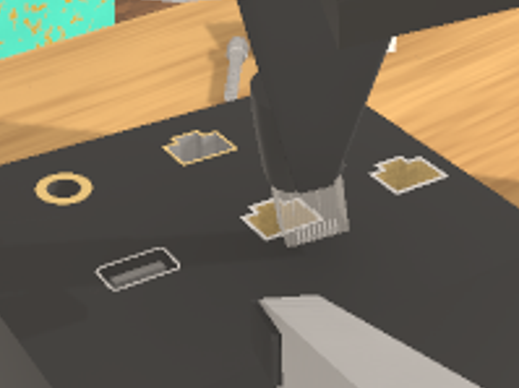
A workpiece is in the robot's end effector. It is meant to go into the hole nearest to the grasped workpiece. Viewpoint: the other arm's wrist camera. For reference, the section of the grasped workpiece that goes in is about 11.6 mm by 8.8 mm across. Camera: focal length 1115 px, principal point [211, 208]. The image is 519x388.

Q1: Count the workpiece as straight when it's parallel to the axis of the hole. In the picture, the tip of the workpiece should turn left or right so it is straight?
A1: left

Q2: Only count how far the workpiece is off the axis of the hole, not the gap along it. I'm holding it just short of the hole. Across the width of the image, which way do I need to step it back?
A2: To the left.

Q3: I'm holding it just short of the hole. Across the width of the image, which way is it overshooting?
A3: To the right.

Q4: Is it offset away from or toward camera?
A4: Toward

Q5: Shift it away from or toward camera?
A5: Away

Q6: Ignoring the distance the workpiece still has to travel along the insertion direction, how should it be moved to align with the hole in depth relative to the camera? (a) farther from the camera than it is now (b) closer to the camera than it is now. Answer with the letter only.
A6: a

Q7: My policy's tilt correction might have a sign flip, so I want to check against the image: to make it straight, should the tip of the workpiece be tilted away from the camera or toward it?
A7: The tip should be tilted toward the camera.

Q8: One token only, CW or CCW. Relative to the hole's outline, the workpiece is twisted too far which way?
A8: CW

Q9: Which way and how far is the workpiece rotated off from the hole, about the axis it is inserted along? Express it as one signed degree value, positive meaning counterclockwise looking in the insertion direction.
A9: -21°
